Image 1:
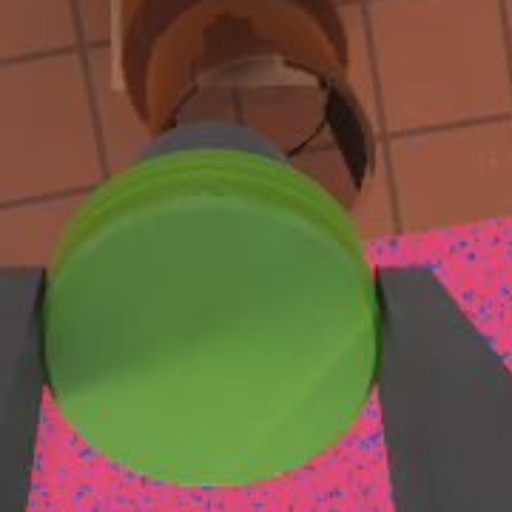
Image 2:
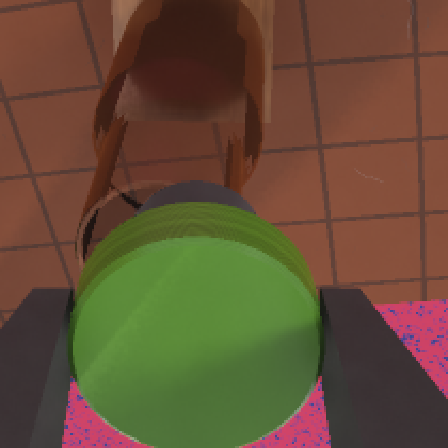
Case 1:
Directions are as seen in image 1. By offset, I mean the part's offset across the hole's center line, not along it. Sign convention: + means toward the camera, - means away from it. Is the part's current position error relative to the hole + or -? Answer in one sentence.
The error is -.

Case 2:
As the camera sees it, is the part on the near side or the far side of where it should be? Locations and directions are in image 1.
the far side

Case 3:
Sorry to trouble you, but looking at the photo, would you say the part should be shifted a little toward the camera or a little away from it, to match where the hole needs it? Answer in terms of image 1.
toward

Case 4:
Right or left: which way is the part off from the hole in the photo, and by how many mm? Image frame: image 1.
Left, 9 mm

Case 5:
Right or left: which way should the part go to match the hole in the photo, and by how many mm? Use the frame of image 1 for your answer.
Right, 9 mm

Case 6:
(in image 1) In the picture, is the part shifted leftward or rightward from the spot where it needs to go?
It's shifted leftward.

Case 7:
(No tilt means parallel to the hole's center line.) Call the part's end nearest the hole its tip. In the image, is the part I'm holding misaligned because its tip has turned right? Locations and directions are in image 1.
Yes

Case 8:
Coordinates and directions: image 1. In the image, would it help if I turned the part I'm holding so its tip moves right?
No

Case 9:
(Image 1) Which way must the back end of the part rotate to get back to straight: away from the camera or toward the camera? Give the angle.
Toward the camera, 4°

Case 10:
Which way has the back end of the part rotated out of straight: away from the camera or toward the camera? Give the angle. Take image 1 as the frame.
Away from the camera, 4°
